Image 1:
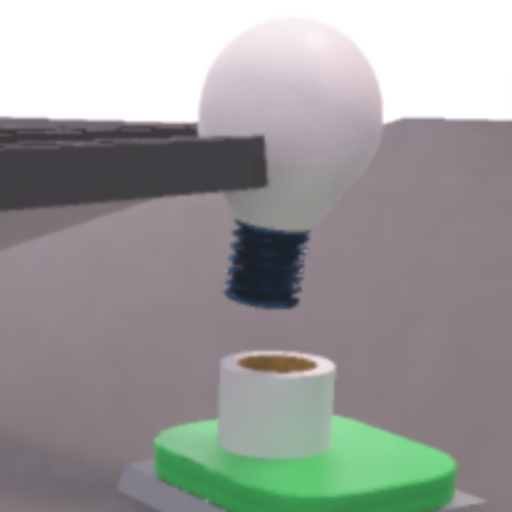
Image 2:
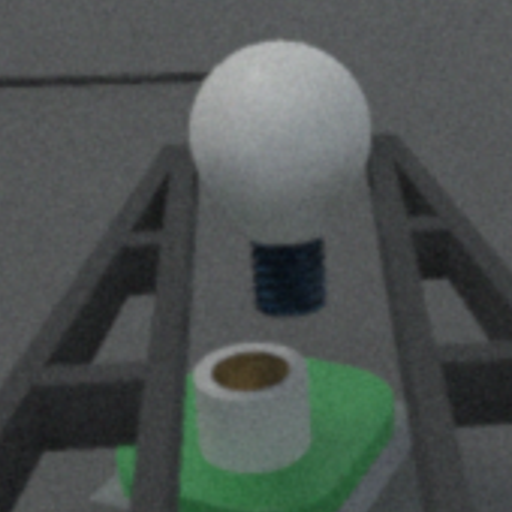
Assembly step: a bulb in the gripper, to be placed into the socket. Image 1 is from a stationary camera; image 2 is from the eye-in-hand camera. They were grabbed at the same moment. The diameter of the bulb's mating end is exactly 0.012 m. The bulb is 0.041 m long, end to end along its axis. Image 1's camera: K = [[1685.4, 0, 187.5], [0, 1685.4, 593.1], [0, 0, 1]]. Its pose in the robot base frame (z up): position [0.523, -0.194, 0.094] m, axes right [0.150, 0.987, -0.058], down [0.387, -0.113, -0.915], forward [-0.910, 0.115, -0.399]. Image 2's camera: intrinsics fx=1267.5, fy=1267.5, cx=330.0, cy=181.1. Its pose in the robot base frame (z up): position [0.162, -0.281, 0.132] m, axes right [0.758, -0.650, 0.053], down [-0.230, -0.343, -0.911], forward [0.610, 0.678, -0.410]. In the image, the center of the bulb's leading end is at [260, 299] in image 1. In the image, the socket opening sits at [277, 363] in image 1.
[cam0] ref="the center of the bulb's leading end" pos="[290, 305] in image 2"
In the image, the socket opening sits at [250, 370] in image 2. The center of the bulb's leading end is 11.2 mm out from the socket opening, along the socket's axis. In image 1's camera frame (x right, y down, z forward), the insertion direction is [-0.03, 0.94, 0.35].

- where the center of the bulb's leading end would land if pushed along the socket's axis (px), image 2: [294, 368]
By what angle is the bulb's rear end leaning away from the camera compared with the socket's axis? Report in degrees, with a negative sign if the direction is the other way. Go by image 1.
-3
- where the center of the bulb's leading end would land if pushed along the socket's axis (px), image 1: [258, 371]
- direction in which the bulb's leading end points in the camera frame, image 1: [-0.14, 0.91, 0.40]
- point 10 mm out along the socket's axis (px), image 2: [246, 315]
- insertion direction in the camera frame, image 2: [0.04, 0.93, 0.37]
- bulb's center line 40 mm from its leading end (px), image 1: [304, 26]
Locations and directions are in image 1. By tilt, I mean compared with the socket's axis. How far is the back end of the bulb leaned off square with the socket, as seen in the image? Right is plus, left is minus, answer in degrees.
7°
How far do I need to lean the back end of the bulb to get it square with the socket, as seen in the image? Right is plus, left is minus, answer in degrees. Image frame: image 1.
-7°
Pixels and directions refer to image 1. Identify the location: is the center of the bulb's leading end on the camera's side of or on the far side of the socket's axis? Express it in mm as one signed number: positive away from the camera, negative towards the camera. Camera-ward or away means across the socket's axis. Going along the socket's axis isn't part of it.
-6
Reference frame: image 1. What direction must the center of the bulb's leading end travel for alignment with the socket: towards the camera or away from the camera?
away
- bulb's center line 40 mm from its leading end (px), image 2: [275, 51]
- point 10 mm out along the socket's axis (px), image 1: [280, 300]
